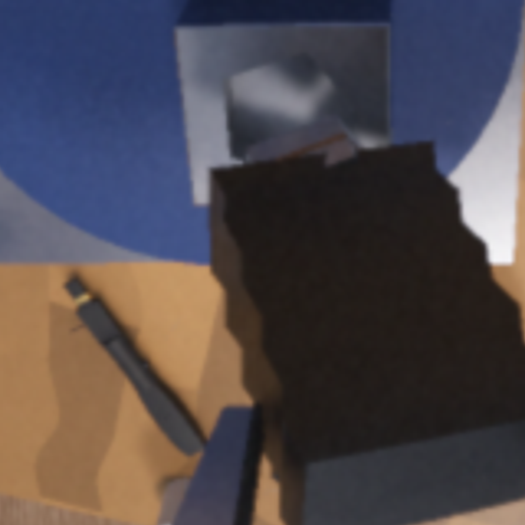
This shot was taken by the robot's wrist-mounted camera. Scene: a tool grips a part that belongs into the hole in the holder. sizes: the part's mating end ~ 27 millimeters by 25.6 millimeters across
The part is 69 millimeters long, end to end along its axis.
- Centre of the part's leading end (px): (306, 173)
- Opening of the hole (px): (286, 118)
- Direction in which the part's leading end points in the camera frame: [-0.31, -0.71, 0.63]
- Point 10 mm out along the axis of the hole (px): (281, 143)
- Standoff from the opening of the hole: 13 mm
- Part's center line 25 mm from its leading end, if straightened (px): (294, 248)
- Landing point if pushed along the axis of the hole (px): (311, 141)
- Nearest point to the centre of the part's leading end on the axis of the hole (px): (279, 149)

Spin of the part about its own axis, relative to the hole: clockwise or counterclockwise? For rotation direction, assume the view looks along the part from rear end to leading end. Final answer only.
Clockwise

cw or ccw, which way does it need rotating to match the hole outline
ccw

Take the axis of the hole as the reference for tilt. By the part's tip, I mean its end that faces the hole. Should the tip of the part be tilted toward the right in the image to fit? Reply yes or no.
yes

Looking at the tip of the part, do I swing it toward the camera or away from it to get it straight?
Away

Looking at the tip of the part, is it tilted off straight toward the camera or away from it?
Toward

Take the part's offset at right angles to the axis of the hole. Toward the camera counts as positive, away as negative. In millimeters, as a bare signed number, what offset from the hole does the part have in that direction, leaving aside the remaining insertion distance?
-4

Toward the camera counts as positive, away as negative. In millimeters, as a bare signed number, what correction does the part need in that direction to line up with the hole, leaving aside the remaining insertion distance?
4
